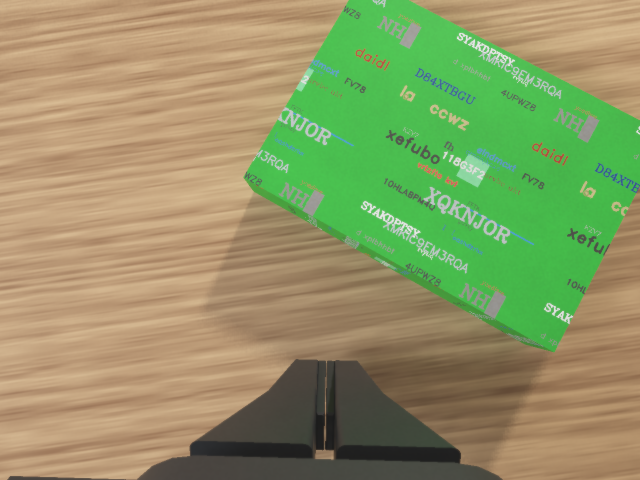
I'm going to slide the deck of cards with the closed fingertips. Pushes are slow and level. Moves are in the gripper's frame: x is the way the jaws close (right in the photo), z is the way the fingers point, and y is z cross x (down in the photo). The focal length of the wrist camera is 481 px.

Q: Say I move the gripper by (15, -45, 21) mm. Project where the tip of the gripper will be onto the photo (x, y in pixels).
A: (380, 204)

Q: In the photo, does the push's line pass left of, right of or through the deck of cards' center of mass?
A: Left of it

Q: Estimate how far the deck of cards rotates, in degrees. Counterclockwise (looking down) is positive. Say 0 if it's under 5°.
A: -9

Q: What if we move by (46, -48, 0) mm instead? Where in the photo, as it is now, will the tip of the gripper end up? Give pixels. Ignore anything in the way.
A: (515, 216)

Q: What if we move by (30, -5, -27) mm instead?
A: (459, 430)

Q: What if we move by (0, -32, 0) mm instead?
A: (328, 269)
